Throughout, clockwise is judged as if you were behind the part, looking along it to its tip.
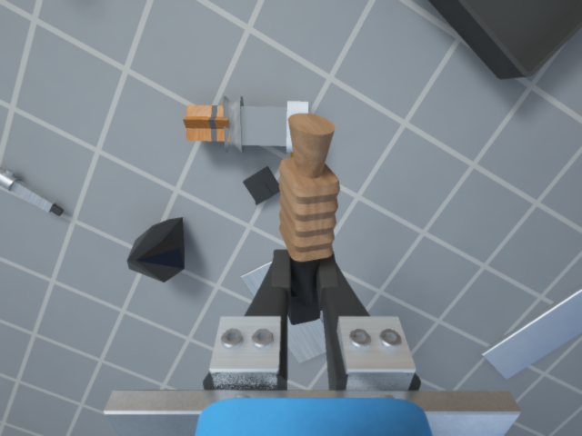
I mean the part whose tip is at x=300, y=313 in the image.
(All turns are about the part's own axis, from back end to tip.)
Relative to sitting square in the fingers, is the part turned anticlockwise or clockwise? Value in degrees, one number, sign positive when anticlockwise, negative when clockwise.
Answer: 15

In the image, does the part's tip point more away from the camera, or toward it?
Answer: away

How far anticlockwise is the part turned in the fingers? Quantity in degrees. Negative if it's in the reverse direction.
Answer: 15
